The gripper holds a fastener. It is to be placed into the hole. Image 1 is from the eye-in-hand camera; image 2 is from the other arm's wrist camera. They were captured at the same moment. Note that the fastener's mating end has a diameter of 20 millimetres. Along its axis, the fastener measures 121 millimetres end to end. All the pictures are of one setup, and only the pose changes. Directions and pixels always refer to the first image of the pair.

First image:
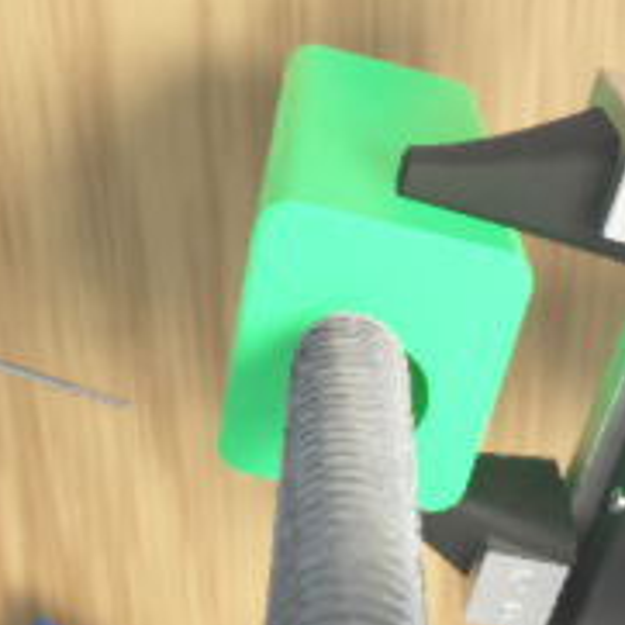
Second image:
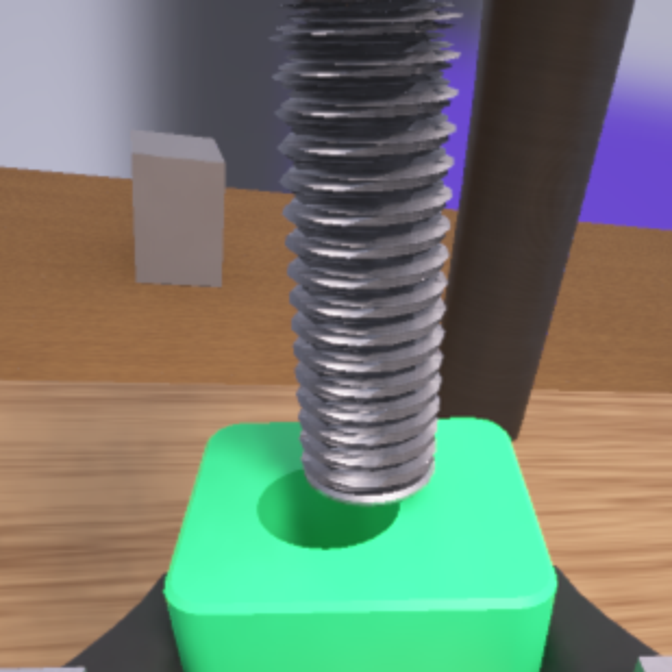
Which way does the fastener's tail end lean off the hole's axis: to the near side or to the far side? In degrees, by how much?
0°
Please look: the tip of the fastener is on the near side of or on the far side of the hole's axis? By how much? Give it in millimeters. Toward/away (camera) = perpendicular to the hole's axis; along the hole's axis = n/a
near side, 7.0 mm
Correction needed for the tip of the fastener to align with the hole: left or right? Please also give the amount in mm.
right, 3.8 mm
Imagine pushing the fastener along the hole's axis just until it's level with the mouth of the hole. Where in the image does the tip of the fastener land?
(348, 359)

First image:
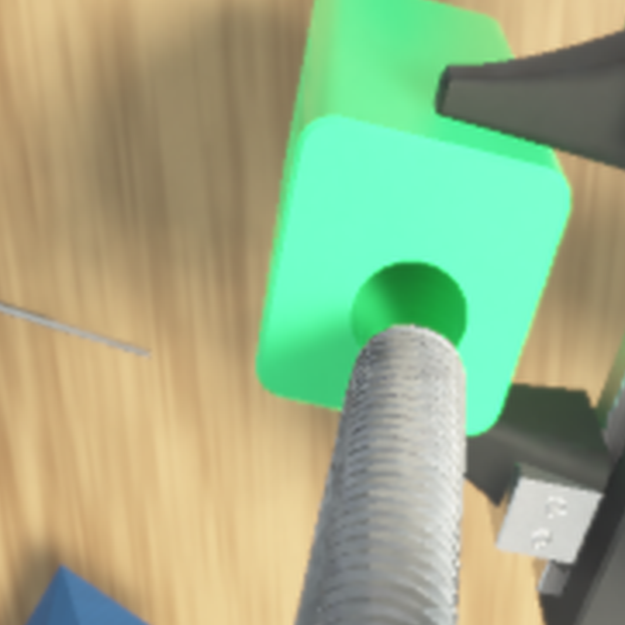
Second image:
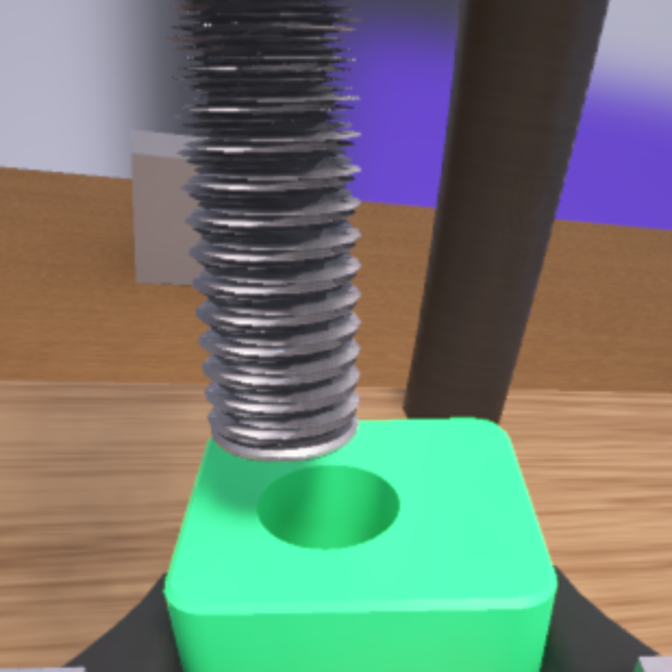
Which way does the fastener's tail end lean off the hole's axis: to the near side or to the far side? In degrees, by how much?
near side, 3°
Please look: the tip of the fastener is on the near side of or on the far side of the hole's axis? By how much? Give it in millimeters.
far side, 5.2 mm
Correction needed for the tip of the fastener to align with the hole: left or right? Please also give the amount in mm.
right, 0.9 mm
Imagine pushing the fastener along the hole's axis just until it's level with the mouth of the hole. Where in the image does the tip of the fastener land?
(406, 346)

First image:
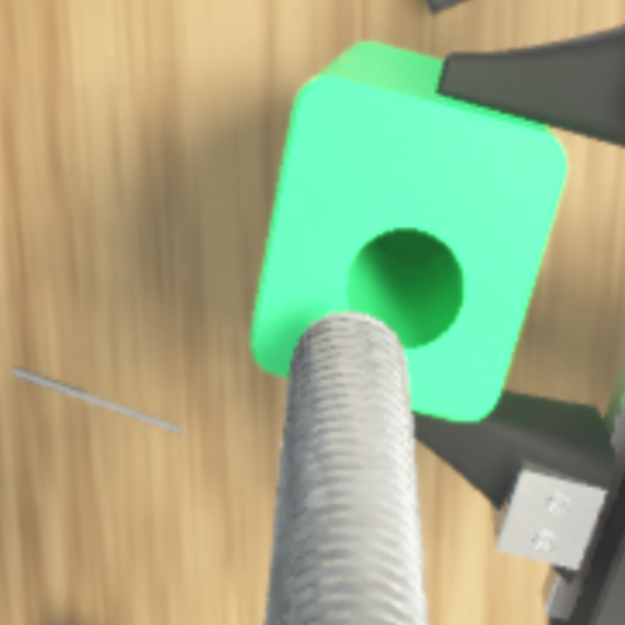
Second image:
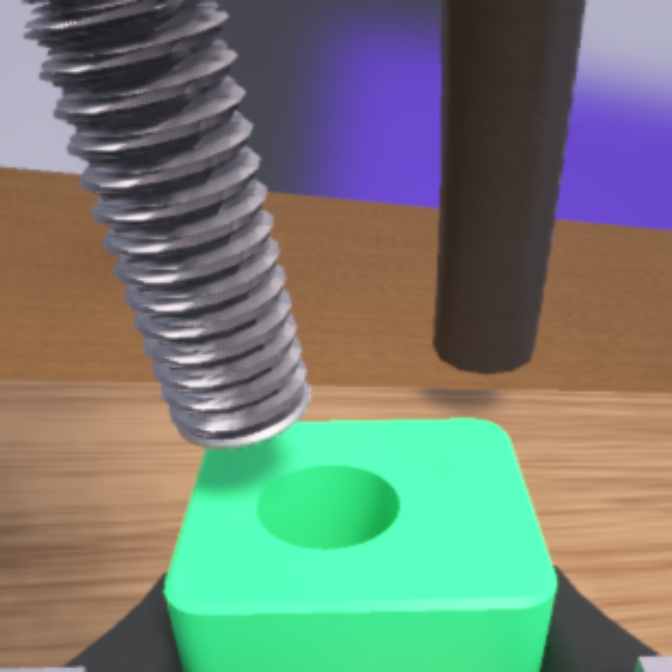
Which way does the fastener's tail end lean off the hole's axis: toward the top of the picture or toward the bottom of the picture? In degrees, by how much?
down, 9°
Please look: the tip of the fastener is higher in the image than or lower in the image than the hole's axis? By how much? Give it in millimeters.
lower, 9.8 mm
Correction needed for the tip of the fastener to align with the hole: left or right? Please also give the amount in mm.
right, 9.0 mm
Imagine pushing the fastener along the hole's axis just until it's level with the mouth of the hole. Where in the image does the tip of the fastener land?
(353, 345)

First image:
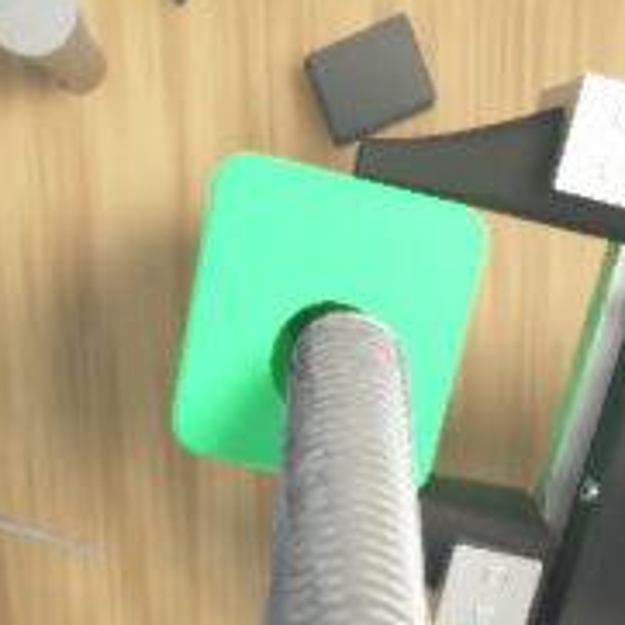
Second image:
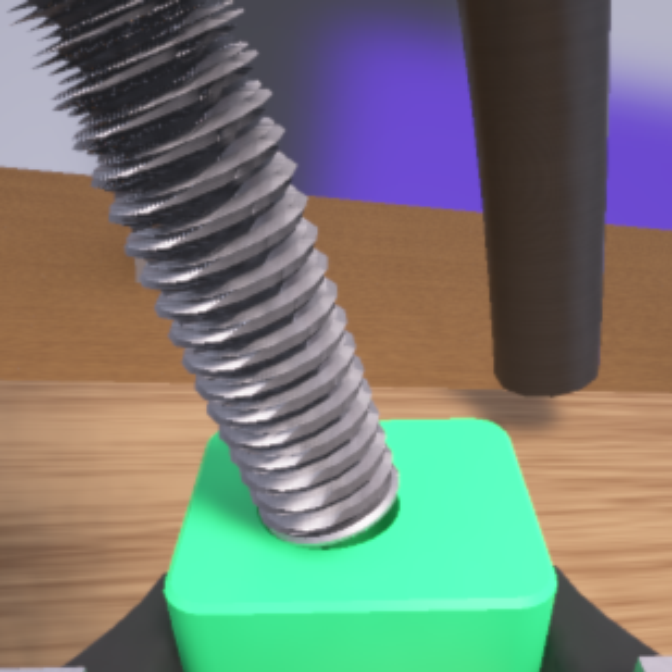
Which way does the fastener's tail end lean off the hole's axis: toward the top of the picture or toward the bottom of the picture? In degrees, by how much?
down, 16°
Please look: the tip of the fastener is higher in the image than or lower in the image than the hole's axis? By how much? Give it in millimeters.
higher, 0.1 mm
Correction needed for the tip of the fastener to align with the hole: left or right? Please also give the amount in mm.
left, 3.1 mm
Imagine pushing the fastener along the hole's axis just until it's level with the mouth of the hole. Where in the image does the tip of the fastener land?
(348, 362)

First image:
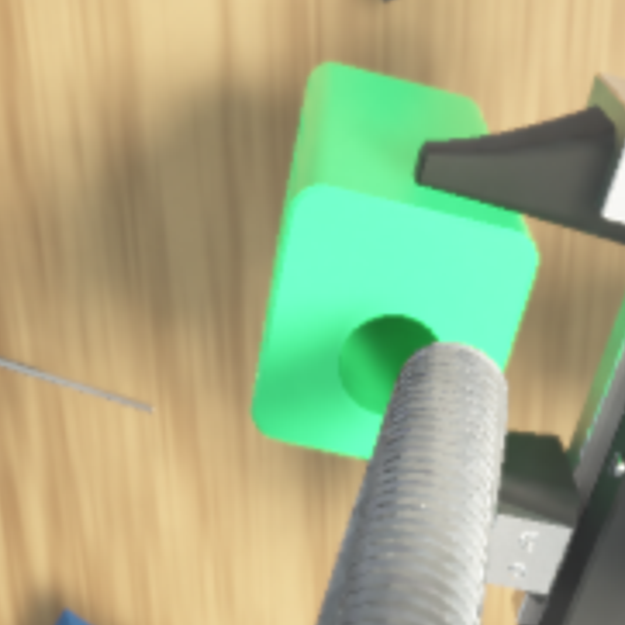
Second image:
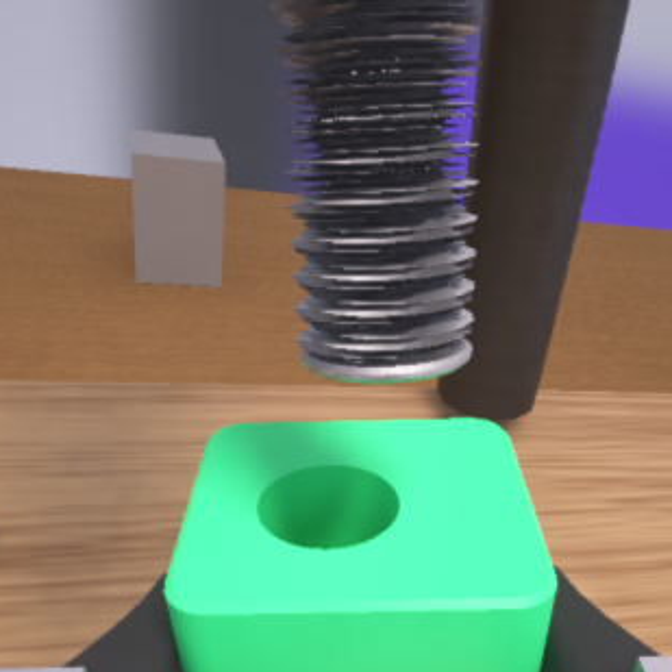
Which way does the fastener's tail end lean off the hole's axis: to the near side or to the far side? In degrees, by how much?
near side, 2°
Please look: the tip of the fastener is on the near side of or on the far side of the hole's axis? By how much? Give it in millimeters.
near side, 4.4 mm
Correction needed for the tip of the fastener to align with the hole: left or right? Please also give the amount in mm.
left, 10.0 mm
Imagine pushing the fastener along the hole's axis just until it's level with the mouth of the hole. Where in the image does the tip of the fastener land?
(441, 337)
